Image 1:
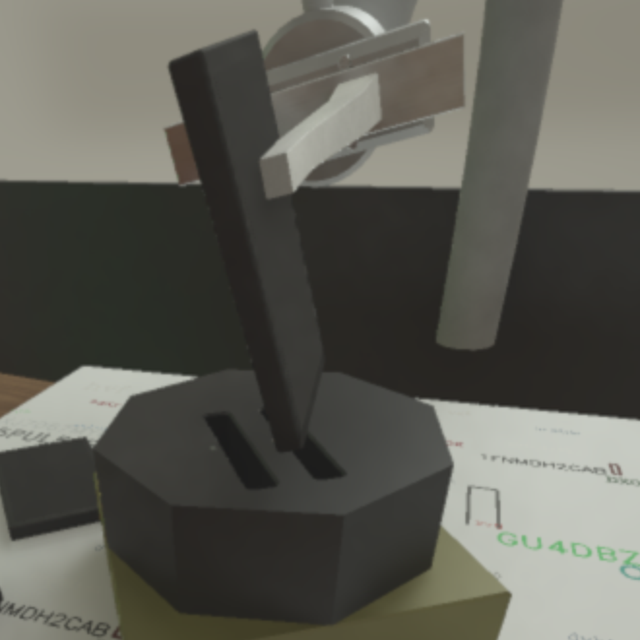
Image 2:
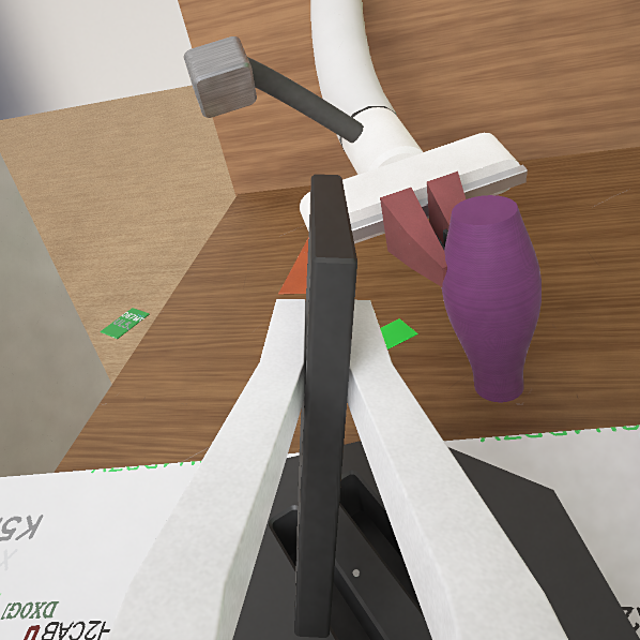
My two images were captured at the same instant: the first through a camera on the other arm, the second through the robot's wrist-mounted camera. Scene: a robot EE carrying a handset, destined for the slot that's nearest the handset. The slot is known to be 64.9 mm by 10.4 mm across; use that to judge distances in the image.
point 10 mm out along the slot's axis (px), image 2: (324, 570)
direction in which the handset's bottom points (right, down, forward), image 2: [-0.03, 0.93, 0.36]
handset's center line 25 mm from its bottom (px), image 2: (315, 467)

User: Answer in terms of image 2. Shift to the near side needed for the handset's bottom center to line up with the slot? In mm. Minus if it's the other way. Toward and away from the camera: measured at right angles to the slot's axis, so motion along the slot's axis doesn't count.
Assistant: 7

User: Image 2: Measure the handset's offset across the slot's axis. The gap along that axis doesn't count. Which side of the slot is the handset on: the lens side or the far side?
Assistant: the far side
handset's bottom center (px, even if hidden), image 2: (311, 535)

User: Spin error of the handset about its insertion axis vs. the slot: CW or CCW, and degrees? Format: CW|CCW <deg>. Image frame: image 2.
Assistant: CW 29
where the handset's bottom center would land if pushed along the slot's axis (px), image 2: (322, 569)
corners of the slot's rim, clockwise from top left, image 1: (258, 408), (282, 405), (345, 475), (316, 479)
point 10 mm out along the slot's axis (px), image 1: (299, 412)

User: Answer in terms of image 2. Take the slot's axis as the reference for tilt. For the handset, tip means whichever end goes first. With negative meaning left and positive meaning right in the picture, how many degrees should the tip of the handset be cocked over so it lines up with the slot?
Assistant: 16°

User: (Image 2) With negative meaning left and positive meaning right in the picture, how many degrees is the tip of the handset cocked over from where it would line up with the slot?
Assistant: -16°
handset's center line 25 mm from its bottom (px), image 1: (287, 334)

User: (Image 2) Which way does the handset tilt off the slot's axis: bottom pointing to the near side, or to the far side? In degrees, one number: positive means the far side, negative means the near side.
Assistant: -4

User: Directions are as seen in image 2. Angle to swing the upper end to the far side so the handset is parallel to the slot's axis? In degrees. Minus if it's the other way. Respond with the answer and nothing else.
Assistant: -4
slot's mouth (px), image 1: (297, 438)
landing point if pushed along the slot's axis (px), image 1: (301, 446)
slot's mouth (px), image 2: (331, 590)
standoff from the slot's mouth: 17 mm
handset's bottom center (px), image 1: (303, 402)

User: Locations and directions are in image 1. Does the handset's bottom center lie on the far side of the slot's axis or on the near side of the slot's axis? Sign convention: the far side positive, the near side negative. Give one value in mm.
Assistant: -7

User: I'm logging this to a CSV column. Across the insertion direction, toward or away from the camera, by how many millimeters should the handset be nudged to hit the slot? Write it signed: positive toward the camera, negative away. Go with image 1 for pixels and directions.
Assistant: -7
